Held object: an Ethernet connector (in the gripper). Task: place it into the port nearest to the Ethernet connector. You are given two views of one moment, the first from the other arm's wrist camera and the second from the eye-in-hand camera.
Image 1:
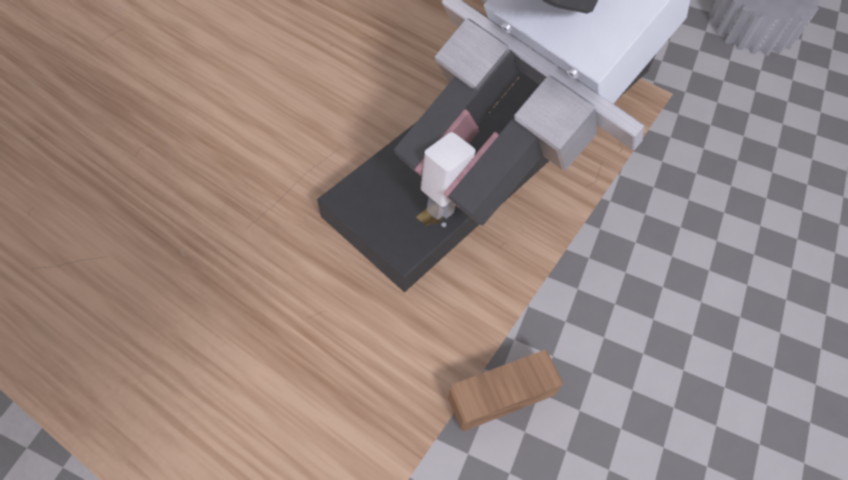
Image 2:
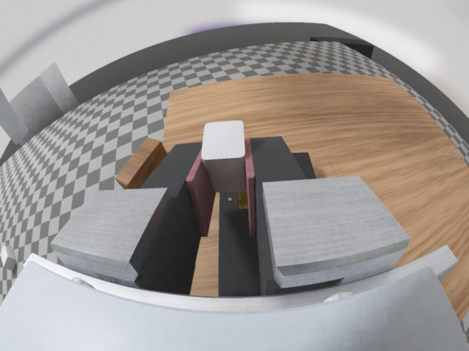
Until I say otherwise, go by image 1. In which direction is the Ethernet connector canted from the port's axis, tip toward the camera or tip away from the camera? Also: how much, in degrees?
3 degrees toward
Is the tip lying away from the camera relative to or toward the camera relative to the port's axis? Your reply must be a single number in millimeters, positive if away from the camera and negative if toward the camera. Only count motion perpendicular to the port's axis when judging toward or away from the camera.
-3.4
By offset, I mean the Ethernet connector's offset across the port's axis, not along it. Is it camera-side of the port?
Yes.
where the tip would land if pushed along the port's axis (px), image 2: [235, 199]
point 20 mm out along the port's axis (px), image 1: [431, 189]
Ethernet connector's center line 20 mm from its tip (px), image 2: [229, 169]
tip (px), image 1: [441, 208]
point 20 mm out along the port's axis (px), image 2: [243, 178]
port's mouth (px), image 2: [245, 198]
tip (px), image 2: [233, 190]
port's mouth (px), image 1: [430, 213]
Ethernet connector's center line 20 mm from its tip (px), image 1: [445, 181]
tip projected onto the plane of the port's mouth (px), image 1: [439, 220]
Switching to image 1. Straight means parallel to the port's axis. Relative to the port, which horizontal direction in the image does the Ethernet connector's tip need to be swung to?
Right
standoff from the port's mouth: 10.6 mm
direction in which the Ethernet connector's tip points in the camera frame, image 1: [-0.07, 0.54, 0.84]
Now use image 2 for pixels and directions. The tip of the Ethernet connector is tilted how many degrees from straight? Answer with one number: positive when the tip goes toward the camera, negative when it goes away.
-4°
